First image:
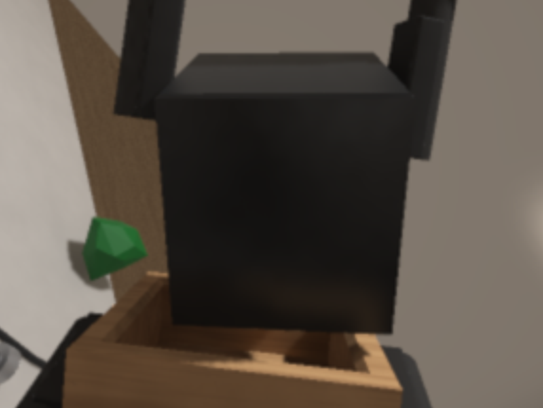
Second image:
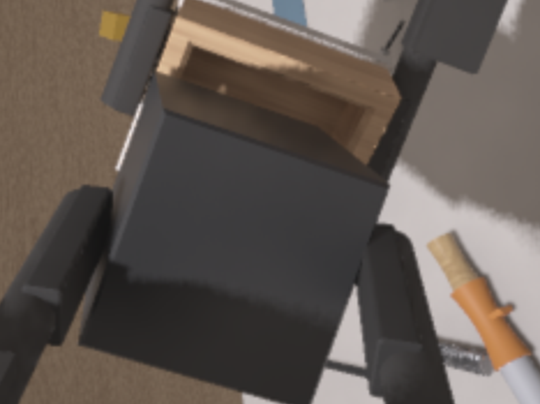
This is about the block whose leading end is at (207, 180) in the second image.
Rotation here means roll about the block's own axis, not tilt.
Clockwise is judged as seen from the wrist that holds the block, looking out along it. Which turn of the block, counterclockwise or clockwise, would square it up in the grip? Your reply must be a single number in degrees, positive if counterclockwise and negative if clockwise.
15
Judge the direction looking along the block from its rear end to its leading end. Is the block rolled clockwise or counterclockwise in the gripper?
clockwise
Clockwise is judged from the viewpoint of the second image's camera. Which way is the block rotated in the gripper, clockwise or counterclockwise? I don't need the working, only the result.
clockwise
